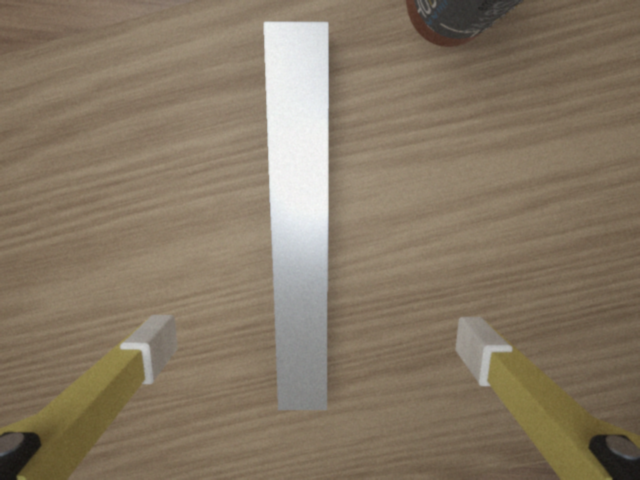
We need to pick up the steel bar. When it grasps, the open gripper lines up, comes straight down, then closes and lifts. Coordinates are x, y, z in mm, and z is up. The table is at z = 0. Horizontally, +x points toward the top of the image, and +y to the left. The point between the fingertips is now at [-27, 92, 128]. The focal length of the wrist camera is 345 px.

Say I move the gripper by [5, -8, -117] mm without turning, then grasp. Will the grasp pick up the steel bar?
Yes

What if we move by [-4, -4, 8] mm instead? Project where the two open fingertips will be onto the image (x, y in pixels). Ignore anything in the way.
[179, 356] and [477, 357]

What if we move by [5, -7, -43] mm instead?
[229, 274] and [435, 275]
